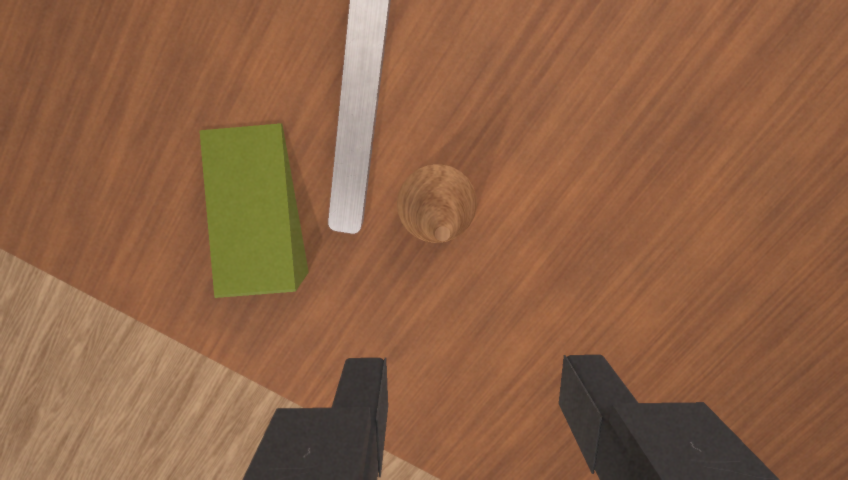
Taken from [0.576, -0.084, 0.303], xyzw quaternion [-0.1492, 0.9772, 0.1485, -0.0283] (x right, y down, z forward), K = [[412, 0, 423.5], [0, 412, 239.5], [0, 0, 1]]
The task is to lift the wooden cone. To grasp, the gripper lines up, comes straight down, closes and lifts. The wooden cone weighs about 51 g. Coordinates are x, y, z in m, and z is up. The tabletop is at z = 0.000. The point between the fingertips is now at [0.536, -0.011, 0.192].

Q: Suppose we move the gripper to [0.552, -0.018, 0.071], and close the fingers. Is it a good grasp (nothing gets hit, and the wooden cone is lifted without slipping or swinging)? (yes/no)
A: yes
